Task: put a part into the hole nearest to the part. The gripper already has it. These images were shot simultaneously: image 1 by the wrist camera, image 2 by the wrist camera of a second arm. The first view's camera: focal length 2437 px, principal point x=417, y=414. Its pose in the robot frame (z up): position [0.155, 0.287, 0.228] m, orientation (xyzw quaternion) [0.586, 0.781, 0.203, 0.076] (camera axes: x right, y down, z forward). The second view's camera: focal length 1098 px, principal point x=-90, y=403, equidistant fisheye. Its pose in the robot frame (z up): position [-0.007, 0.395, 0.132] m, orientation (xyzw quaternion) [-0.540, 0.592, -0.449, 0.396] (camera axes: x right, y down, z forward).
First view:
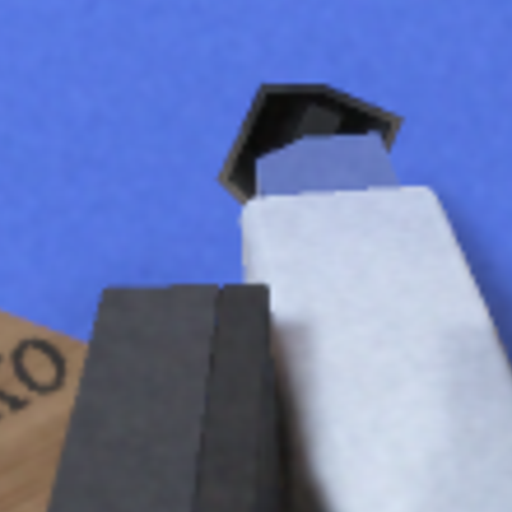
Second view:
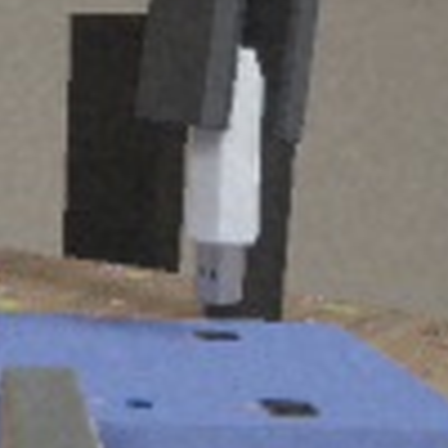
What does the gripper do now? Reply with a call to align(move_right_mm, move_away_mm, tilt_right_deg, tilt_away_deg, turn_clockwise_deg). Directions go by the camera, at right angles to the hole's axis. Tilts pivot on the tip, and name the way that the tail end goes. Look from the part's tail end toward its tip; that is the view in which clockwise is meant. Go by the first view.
align(-0.2, -0.2, -1, -1, 27)
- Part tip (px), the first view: x=318, y=200
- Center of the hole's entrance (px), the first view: x=305, y=159
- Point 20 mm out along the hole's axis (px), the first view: x=334, y=274
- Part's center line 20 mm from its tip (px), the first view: x=359, y=331
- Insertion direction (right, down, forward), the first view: [-0.12, -0.41, 0.91]
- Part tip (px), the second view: x=219, y=300
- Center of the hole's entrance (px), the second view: x=217, y=335
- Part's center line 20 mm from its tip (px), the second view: x=223, y=201
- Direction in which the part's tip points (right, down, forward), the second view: [0.01, 0.96, 0.28]
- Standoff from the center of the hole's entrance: 7 mm
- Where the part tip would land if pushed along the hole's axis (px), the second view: x=216, y=335
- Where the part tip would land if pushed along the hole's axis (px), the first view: x=308, y=161

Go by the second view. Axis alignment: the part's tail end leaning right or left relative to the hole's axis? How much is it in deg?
1° left
